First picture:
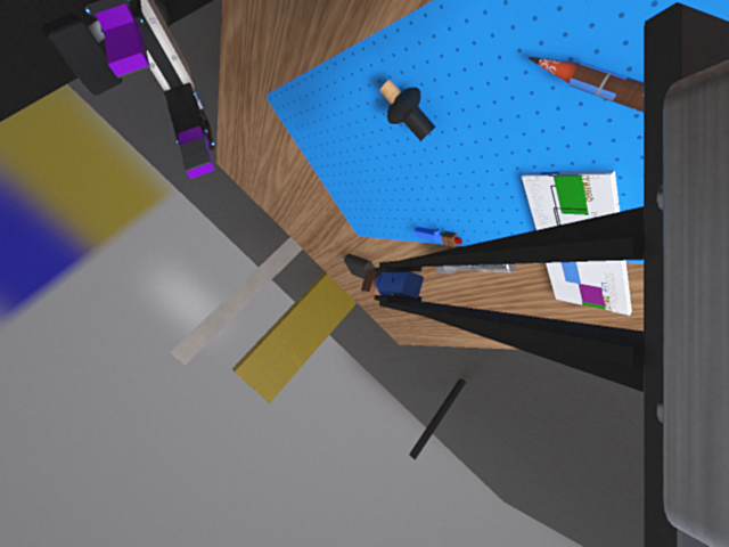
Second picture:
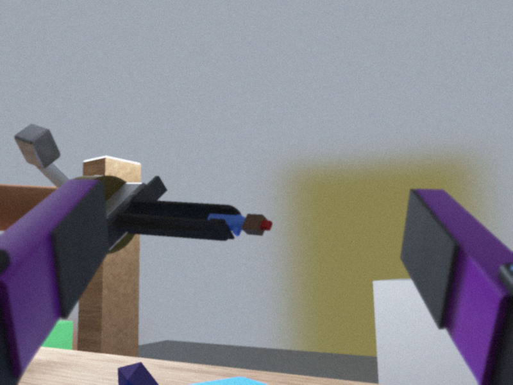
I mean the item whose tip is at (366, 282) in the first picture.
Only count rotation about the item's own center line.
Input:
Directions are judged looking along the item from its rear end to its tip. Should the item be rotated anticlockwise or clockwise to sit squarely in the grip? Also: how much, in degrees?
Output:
Anticlockwise, 18°
